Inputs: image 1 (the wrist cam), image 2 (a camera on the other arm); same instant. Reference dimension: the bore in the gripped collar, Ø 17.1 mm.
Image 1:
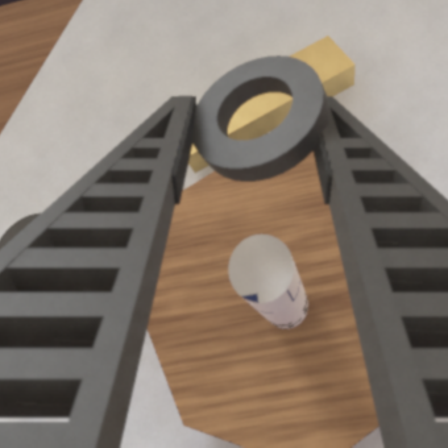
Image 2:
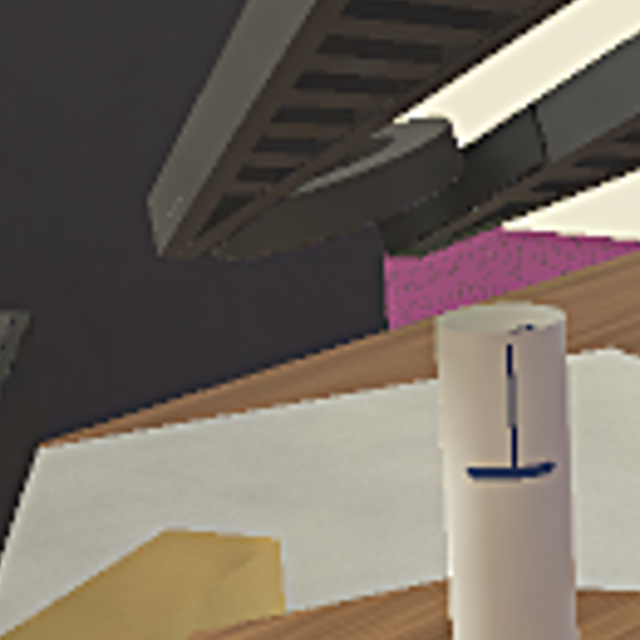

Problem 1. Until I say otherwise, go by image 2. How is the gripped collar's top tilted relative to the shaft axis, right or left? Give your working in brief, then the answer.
Lower end at (339, 209)
10 mm back along its center line: (309, 125)
If it were straight, that would be at (333, 120)
The difference has a component of 23.9 px left
At about 9.11 px/mm, that's 23.9 / 9.11 = 2.6 mm
Its top leans asin(2.6 / 10) = 15° that way, so its lower end points right
=> left

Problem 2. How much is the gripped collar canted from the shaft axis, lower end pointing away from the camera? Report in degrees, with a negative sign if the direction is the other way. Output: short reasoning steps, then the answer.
If it were straight, the gripped collar would be seen about 81° from end-on
It's seen about 80° from end-on
Its top leans 81 - 80 = 1° towards the camera, so its lower end points away from the camera
=> 1

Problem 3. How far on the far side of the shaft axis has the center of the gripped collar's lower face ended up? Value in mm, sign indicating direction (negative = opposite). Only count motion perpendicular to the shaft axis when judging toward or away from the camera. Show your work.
Image 2: lower end at (339, 209), shaft at (499, 317)
Image 1: lower end at (263, 122), shaft at (260, 267)
Let g be the gap along the axis, d the offset away from image 2's camera, and s the offset to the right in image 2
s ≈ -16.2 mm
In image 2 it looks 12.8 mm out along the axis: 0.98 g + 0.22 d + 0.01 s = 12.8
In image 1 it looks 17.8 mm across the axis (right is positive): 0.96 d + 0.29 s = 17.8
Solving: g = 8.0 mm, d = 23.4 mm
=> 23.4

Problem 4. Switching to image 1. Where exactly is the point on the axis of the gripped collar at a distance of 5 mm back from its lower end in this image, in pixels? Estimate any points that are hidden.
(254, 108)

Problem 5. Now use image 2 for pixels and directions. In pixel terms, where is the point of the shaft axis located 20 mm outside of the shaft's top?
(489, 118)

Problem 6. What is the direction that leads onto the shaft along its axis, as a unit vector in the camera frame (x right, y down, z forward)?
[0.05, 0.97, 0.25]

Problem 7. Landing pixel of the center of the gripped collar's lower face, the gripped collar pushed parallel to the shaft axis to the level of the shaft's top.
(343, 280)

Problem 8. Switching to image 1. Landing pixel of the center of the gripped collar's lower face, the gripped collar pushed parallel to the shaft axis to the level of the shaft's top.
(268, 139)
